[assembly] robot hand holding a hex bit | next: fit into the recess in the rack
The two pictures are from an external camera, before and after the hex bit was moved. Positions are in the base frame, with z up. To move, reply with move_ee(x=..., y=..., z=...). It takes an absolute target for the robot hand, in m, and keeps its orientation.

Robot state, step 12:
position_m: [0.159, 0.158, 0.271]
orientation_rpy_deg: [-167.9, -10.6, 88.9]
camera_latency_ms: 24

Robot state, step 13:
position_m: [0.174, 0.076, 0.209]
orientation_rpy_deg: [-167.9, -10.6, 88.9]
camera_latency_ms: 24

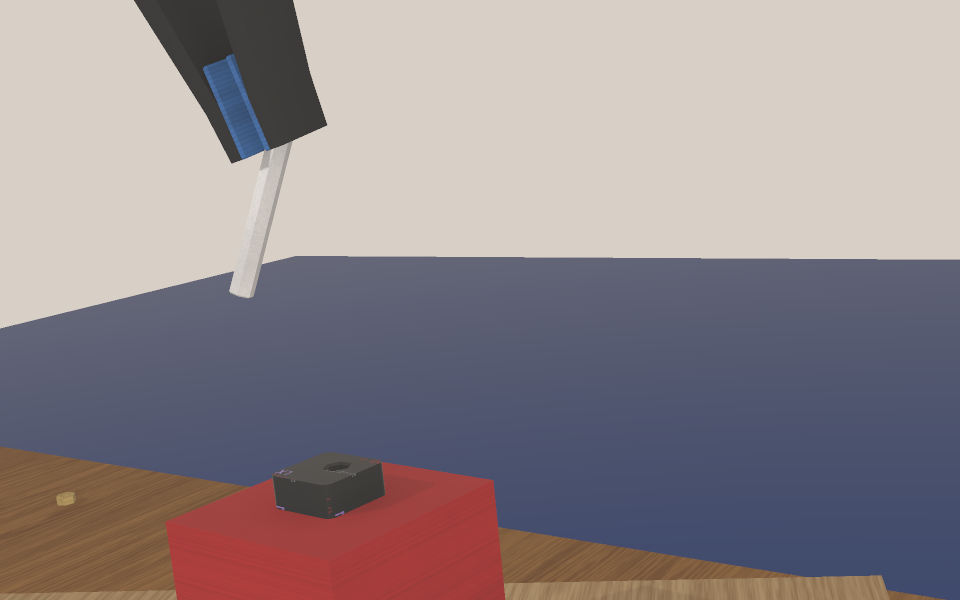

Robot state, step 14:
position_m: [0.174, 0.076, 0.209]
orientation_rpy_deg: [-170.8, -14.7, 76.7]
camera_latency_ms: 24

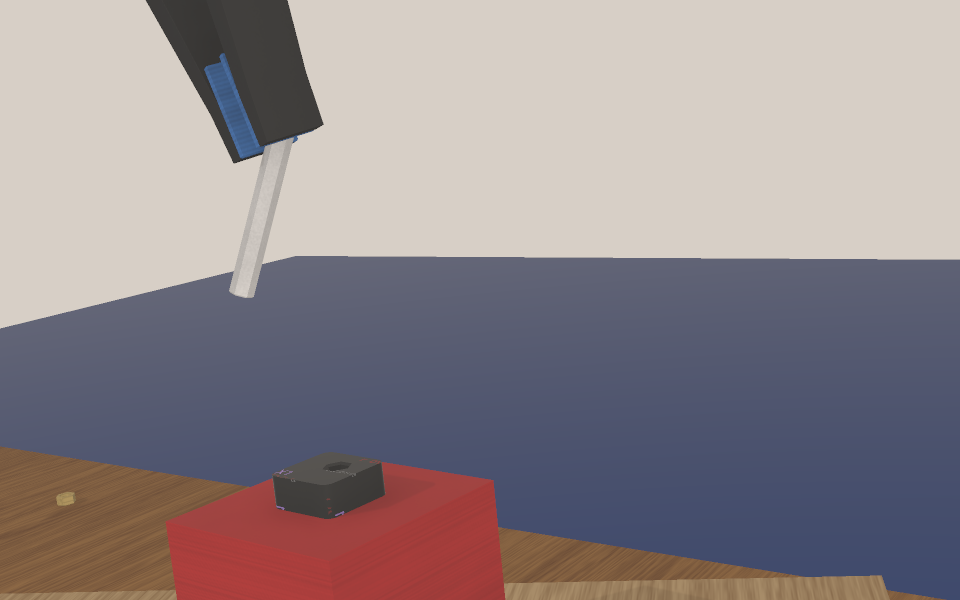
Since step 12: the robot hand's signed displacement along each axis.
[0.015, -0.082, -0.062]
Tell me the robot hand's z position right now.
0.209
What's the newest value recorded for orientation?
[-170.8, -14.7, 76.7]
